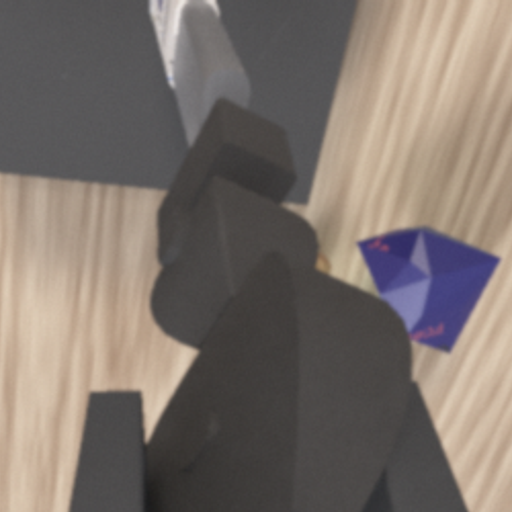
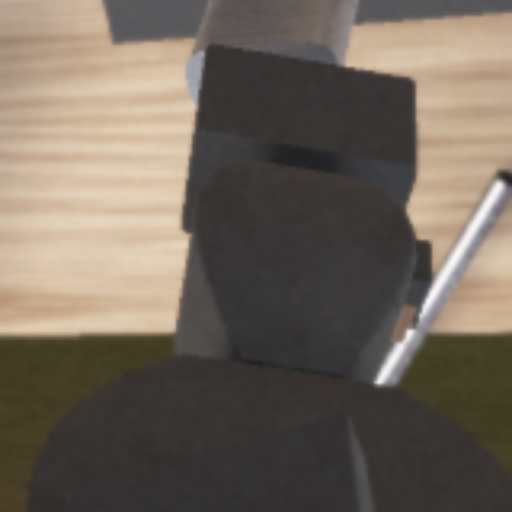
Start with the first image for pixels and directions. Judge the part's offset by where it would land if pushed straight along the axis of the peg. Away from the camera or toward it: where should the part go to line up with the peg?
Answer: Toward it

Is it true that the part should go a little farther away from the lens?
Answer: No

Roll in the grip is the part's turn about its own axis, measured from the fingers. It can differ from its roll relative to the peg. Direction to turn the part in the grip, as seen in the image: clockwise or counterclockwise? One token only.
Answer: counterclockwise

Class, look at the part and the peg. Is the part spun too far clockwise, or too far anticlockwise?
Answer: clockwise

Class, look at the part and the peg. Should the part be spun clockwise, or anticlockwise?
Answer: anticlockwise

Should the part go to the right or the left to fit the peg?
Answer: It should go to the right.

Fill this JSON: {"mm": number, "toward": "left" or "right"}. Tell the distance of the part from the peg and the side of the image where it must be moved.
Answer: {"mm": 3, "toward": "right"}

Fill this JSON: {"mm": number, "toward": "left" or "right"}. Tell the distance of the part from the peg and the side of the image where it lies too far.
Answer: {"mm": 3, "toward": "left"}

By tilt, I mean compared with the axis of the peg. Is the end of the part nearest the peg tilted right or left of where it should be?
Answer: right

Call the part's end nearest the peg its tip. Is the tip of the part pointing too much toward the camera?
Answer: Yes

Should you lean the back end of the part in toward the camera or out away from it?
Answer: toward

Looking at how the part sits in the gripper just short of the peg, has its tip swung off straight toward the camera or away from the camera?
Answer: Its tip has swung 4° toward the camera.
